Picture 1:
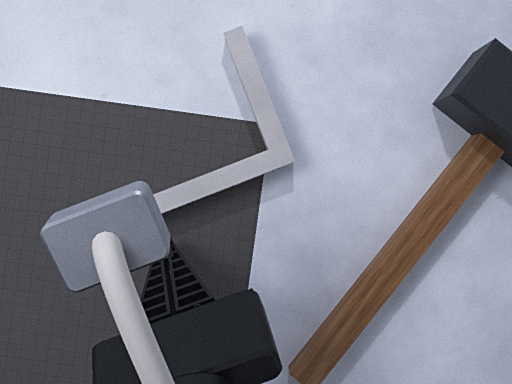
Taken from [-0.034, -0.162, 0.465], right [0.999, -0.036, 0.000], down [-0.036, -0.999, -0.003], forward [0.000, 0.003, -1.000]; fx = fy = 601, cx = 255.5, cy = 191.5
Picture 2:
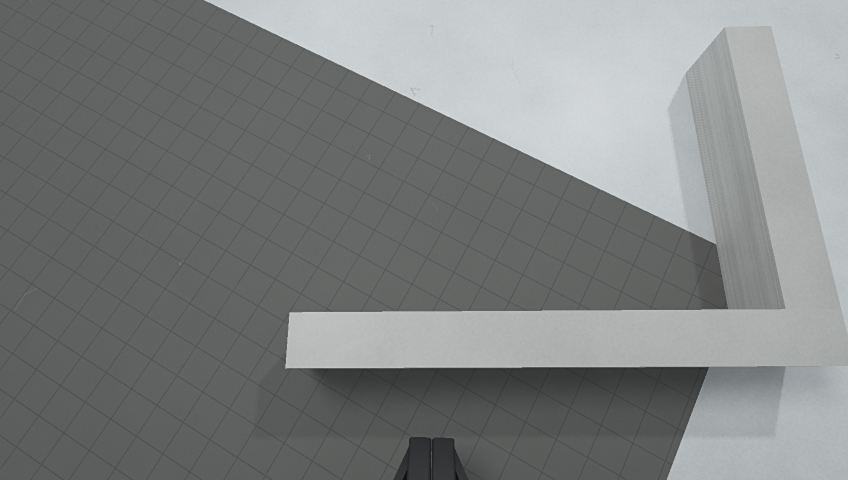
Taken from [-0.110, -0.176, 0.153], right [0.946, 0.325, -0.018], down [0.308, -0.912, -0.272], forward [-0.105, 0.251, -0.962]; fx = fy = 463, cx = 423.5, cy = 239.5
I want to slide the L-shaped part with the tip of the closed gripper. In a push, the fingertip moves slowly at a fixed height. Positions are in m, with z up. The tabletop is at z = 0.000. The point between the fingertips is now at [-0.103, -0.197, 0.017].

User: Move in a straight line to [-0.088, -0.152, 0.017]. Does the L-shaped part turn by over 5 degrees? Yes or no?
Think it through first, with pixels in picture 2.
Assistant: The push goes from [431, 453] to [528, 315].
In picture 2, it goes mostly up.
The center of mass is at [632, 273]. Projected to the push's height, it's at [638, 270].
The push's line passes left of the center of mass.
Pushing up, left of the center of mass, turns it clockwise.
Answer: Yes
